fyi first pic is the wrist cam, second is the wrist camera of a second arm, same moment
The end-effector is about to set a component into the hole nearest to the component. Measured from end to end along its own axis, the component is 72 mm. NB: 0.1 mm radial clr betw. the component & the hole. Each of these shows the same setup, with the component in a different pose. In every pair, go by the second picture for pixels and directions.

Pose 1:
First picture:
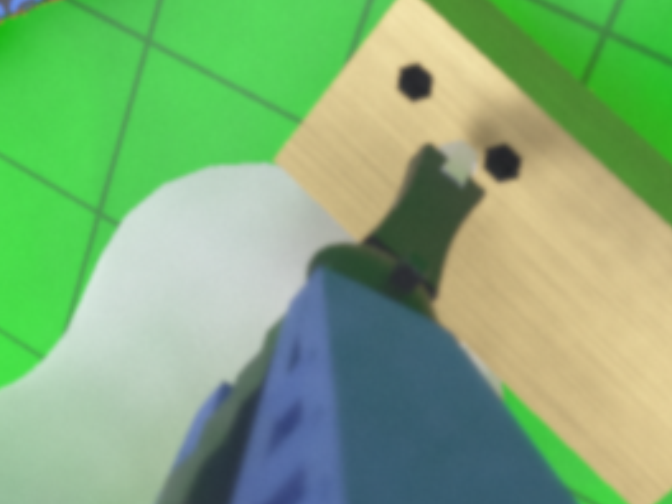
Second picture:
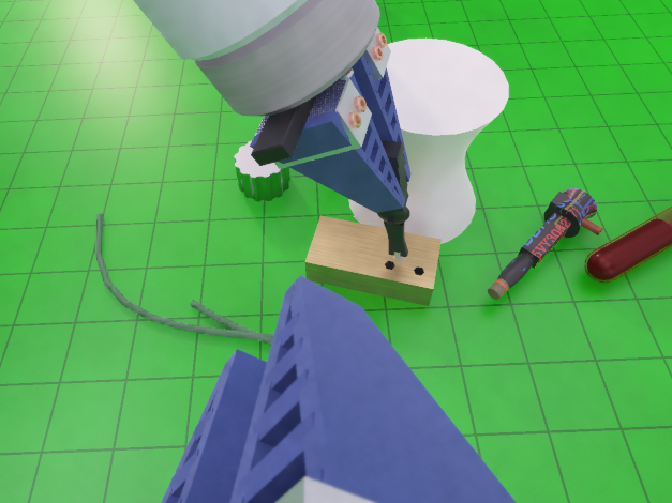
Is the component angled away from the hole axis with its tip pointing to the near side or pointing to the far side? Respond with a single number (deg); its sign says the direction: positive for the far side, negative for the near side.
-1
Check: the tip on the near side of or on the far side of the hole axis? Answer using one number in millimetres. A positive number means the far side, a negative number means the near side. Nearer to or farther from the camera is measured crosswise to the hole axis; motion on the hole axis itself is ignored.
1.1
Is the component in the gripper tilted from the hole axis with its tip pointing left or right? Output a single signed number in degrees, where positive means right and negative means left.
10
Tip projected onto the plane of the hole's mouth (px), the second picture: (398, 264)
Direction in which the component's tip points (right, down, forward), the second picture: [0.20, 0.67, 0.72]

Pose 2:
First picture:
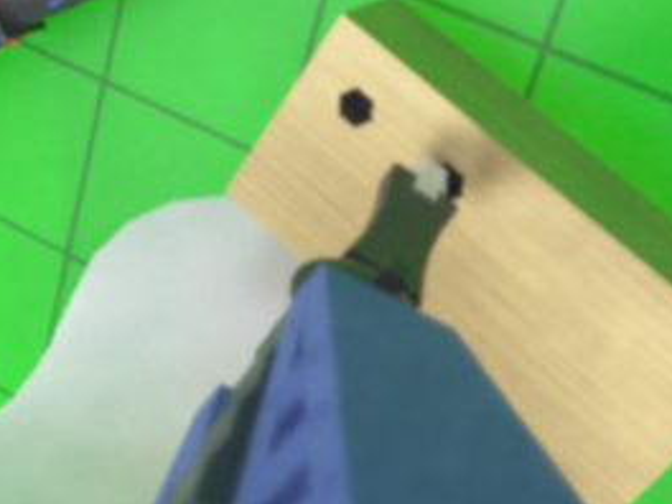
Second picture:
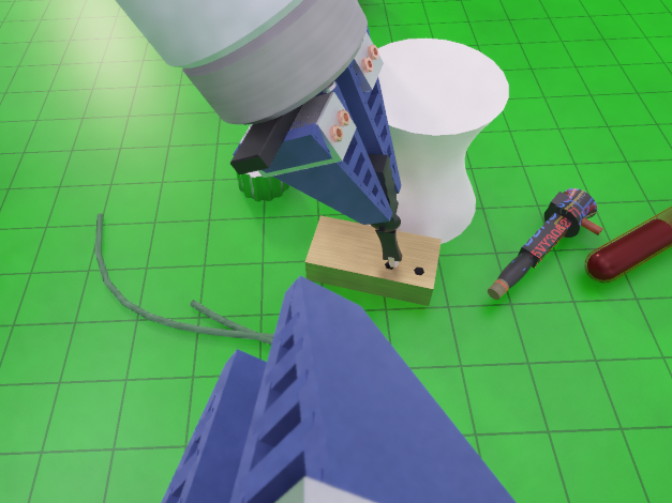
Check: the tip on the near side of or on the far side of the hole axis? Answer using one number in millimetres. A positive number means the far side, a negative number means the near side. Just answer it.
-0.2
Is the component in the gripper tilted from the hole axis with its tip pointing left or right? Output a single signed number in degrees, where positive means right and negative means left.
12
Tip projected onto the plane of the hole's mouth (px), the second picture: (393, 266)
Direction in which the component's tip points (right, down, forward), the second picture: [0.24, 0.62, 0.75]

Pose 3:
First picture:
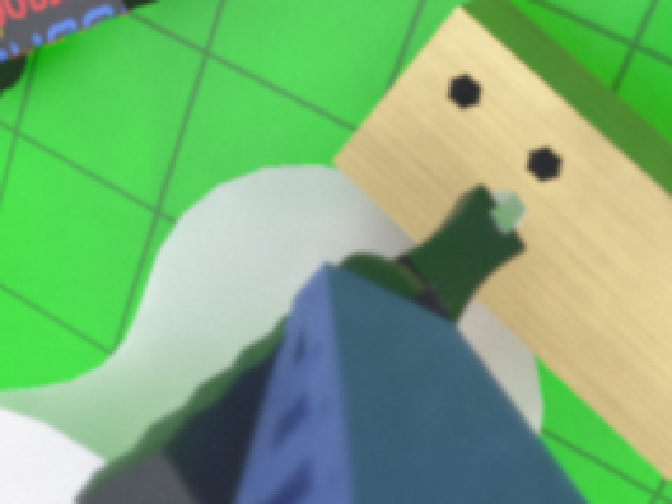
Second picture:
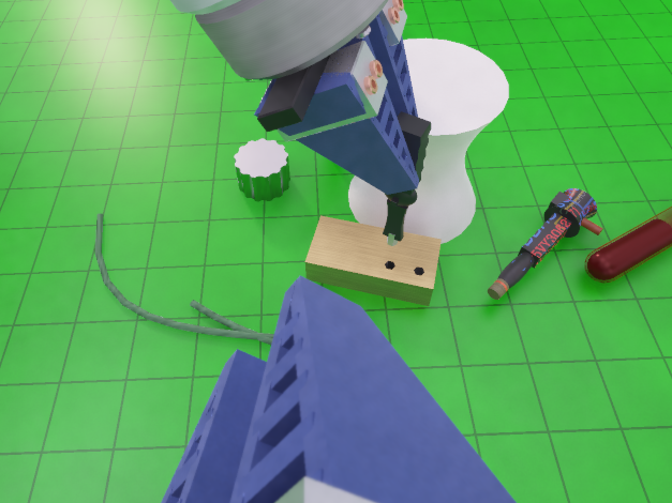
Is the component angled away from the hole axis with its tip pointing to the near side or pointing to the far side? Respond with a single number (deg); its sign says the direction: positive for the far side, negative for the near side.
0
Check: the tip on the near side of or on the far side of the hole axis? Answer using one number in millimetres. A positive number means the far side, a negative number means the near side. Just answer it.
-1.6
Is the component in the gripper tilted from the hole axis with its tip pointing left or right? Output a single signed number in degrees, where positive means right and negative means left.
-1
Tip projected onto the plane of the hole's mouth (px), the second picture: (388, 267)
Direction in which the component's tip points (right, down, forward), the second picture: [0.02, 0.64, 0.77]
